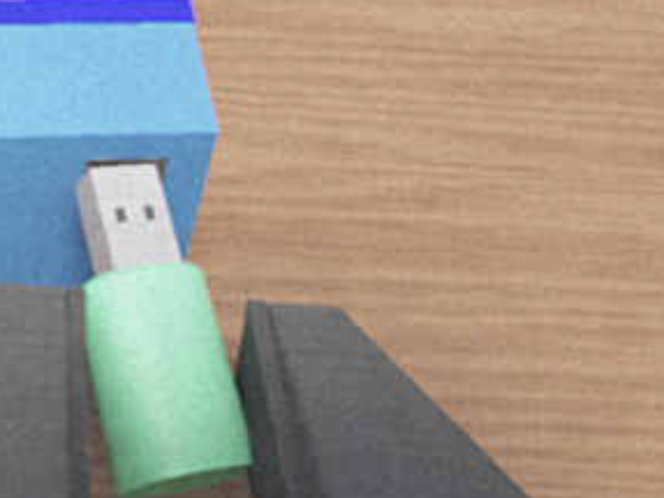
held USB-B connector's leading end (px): [109, 178]
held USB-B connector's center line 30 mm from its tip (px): [181, 457]
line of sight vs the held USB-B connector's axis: 70°
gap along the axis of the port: 2.6 mm
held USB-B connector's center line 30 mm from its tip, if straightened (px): [148, 437]
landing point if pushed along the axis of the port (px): [106, 160]
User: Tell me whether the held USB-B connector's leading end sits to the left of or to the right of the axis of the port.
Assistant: left
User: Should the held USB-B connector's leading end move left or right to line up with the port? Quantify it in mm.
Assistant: right, 1.5 mm
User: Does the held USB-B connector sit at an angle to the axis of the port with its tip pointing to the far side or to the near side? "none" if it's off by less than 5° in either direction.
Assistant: near side
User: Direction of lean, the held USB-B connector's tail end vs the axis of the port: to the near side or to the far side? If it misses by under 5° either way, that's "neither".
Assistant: far side
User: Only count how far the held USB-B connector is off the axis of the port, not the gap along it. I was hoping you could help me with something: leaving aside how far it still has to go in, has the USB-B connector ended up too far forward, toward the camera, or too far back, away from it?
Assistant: forward
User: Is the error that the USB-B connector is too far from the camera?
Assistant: No
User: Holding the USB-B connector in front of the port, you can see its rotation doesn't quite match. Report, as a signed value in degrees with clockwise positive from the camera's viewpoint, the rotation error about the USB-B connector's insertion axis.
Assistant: +14 degrees
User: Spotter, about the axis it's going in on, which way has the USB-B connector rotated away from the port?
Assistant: Clockwise
